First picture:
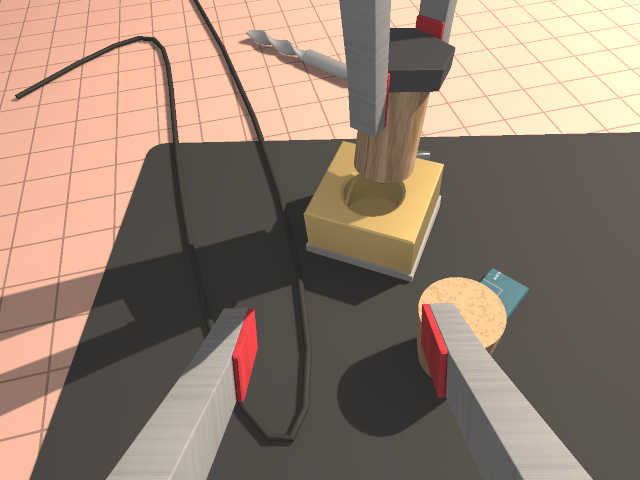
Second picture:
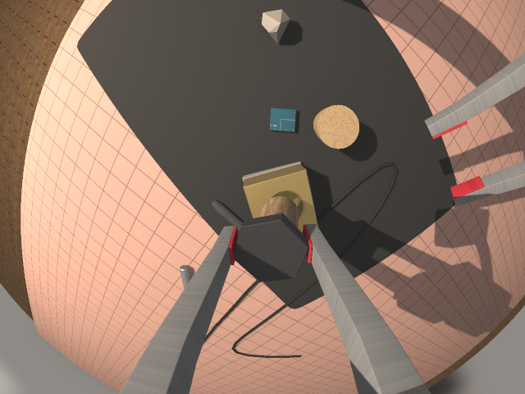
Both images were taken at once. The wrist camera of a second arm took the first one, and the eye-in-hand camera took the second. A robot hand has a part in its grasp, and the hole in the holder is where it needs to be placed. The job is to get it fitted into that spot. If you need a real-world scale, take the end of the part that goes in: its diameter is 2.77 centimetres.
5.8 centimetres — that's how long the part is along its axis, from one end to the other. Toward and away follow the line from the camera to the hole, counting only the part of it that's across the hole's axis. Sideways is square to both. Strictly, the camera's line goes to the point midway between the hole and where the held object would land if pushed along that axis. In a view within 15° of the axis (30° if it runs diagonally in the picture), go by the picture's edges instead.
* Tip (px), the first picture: [382, 168]
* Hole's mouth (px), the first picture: [372, 191]
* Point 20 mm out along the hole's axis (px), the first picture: [372, 162]
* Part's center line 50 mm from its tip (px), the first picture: [399, 66]
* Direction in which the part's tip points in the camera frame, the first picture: [-0.05, 0.72, 0.69]
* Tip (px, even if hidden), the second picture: [280, 212]
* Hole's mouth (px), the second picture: [286, 208]
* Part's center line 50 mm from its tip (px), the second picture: [271, 246]
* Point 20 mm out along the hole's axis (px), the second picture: [290, 218]
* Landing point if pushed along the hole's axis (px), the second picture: [279, 207]
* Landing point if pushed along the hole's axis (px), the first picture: [382, 184]
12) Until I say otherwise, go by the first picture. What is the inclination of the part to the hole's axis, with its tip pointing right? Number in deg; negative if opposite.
-6.8
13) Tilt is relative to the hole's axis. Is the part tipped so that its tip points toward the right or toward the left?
Its tip points toward the left.
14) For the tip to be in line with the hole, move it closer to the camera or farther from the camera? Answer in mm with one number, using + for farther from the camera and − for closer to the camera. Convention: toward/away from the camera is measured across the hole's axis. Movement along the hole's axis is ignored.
-4
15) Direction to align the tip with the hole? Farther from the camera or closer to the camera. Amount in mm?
Closer, 4 mm
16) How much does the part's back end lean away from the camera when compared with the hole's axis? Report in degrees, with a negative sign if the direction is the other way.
11.2
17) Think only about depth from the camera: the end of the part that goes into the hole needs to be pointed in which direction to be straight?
Away from the camera
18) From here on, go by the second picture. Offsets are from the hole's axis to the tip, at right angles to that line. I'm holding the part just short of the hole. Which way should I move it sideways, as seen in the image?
Right.
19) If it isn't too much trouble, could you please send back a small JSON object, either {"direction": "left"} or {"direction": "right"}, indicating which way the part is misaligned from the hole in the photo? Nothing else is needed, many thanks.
{"direction": "left"}
